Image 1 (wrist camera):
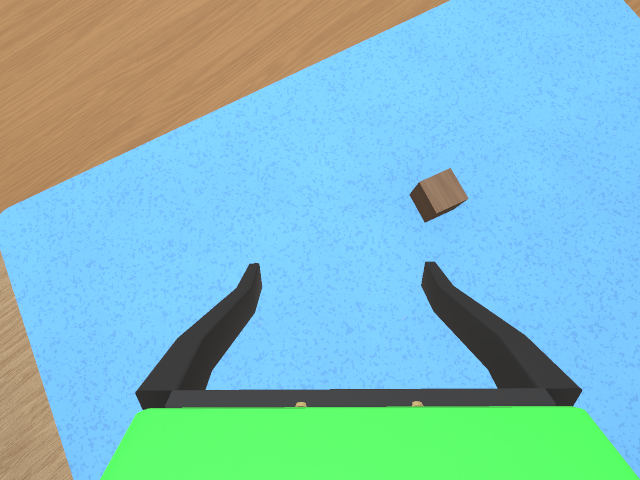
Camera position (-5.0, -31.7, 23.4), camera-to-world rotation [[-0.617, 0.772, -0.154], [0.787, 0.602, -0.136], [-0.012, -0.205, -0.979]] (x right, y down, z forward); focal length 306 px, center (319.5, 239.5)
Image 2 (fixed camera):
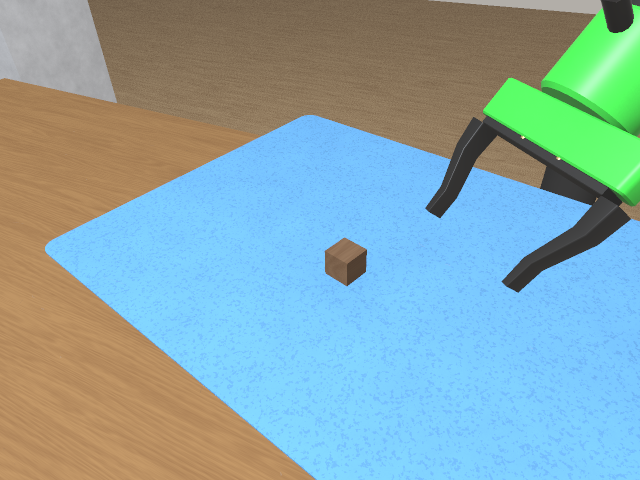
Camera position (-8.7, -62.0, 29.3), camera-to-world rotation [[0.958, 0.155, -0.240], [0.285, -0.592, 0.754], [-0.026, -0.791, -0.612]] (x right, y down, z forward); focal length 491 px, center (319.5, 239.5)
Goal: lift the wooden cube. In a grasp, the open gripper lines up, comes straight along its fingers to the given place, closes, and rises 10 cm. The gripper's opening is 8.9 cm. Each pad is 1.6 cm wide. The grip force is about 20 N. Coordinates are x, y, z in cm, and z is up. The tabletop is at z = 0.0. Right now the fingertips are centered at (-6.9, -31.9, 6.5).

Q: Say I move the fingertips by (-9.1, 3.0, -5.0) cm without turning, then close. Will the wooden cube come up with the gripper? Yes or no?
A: Yes

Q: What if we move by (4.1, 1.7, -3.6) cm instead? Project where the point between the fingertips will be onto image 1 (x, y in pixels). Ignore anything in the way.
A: (320, 347)
